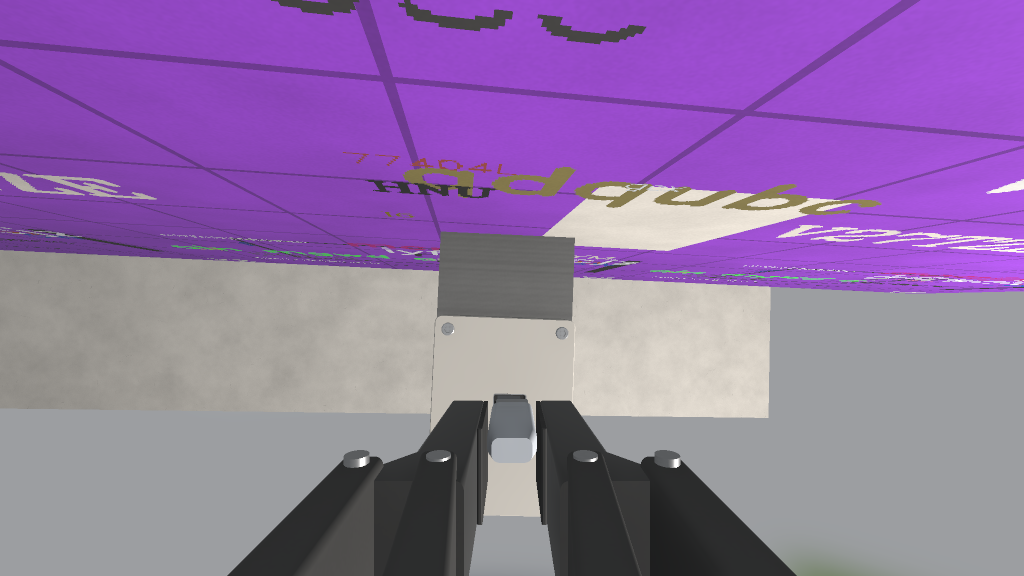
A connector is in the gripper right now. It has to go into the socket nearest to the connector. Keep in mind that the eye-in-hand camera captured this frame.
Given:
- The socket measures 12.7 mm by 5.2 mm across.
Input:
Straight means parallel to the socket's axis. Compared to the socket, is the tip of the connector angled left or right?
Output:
Right.
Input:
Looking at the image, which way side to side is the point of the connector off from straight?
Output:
Right
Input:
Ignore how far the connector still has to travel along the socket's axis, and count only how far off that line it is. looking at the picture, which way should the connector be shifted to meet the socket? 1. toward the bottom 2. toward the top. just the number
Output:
1
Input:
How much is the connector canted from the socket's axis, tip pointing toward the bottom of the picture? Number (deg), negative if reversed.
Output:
-2
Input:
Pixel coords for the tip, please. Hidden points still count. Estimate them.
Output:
(512,404)
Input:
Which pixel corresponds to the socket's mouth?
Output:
(509,401)
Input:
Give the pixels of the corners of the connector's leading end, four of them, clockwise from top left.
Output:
(496,399), (527,399), (527,410), (496,410)
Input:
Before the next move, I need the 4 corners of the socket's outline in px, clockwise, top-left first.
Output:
(494,394), (525,395), (525,408), (493,407)
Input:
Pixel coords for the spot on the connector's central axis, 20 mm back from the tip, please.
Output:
(512,420)
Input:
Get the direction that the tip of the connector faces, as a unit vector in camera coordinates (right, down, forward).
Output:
[0.00, 0.00, 1.00]
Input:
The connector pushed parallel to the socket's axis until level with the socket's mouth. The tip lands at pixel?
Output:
(511,399)
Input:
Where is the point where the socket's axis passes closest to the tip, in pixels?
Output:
(510,406)
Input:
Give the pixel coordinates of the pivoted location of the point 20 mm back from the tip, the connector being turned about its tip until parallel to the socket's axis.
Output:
(514,418)
